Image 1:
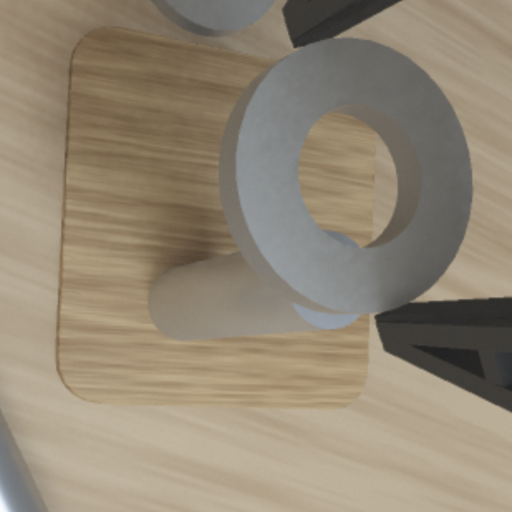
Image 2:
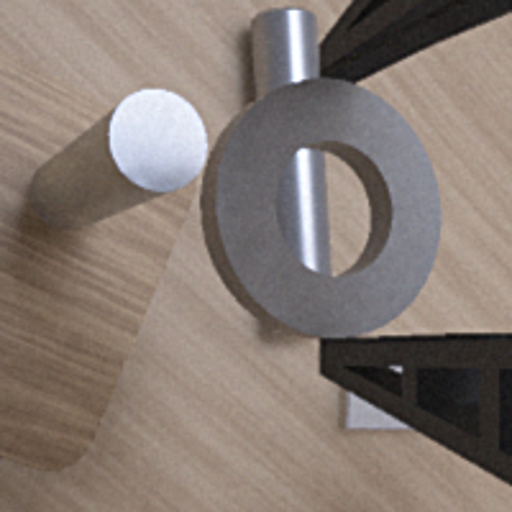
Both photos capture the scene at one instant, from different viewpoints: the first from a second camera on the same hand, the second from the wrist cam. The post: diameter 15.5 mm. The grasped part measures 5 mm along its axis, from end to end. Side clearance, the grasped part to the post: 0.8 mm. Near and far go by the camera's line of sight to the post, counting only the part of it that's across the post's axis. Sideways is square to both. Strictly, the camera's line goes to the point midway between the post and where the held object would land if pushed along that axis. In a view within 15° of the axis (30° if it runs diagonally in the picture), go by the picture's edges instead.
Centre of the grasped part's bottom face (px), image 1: [339, 182]
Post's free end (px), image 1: [329, 279]
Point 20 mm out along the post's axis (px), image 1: [400, 268]
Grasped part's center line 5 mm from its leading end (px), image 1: [360, 176]
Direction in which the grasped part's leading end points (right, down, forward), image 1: [-0.48, 0.00, 0.88]
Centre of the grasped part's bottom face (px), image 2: [315, 214]
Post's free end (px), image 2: [159, 140]
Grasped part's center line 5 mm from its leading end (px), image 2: [334, 209]
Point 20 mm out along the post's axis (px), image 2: [205, 113]
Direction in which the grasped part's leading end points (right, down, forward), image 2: [-0.48, 0.00, 0.88]
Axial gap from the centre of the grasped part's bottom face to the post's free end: 2.99 cm
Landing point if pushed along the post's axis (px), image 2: [228, 235]
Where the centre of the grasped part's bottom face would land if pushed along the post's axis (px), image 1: [238, 215]
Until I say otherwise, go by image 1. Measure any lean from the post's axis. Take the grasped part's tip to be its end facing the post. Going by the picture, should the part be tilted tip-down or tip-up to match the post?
tip-down
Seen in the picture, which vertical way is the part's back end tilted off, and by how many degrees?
Down, 1.5°
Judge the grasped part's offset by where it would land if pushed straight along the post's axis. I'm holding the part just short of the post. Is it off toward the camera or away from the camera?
It's off toward the camera.
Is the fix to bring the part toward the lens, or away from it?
Away from the lens, 12.8 mm.
